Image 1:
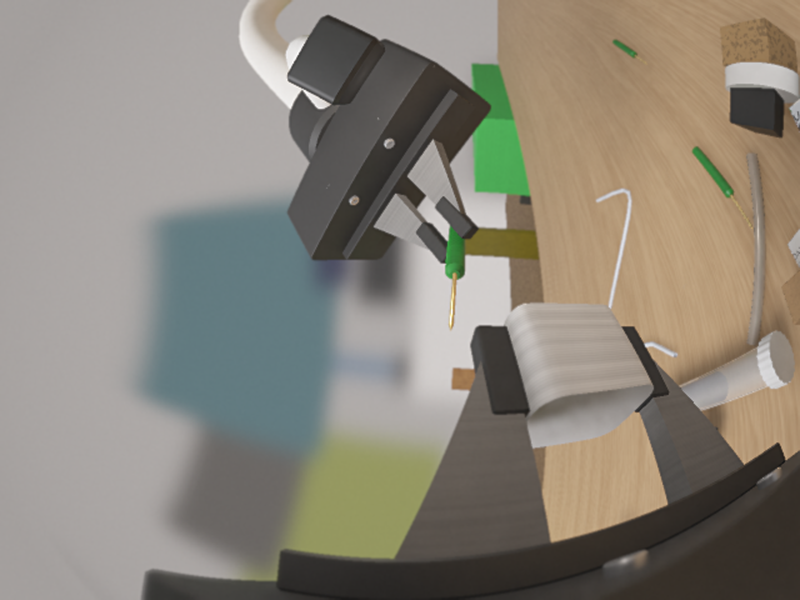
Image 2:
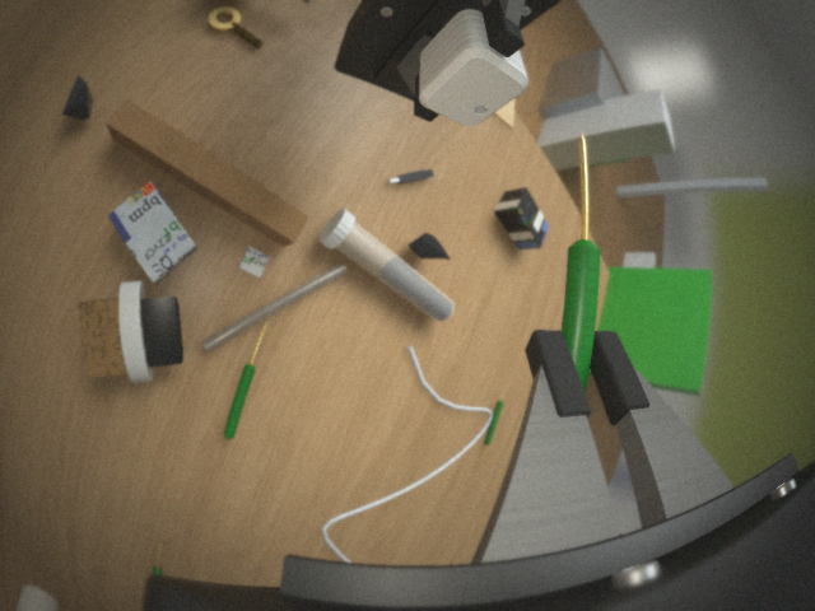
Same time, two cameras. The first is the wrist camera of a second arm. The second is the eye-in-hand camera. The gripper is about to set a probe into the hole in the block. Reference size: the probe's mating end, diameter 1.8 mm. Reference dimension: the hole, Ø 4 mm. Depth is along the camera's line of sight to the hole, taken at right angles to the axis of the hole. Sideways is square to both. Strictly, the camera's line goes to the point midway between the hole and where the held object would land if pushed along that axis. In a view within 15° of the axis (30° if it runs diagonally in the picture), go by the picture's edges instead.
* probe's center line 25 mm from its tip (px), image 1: (454, 283)

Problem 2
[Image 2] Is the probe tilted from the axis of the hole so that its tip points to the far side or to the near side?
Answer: near side

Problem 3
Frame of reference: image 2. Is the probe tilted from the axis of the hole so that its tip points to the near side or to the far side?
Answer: near side
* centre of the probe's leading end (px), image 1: (450, 331)

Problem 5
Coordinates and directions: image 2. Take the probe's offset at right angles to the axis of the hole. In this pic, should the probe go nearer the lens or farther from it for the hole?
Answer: Farther
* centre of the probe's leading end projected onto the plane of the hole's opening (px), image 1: (458, 376)

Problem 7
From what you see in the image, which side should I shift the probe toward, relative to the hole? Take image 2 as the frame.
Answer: The left

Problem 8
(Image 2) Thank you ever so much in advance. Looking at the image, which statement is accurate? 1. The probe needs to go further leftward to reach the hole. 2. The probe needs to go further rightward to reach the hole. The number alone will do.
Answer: 1
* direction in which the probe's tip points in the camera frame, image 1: [-0.17, 0.65, -0.74]
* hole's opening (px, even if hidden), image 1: (553, 346)
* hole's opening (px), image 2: (480, 110)
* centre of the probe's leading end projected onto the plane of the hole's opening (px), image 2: (567, 89)

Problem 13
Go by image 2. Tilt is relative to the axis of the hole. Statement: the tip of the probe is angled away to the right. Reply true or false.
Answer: true
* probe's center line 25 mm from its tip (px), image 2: (584, 220)
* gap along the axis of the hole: 17.5 mm
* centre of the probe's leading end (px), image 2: (581, 132)
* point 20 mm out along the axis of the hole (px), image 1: (532, 297)
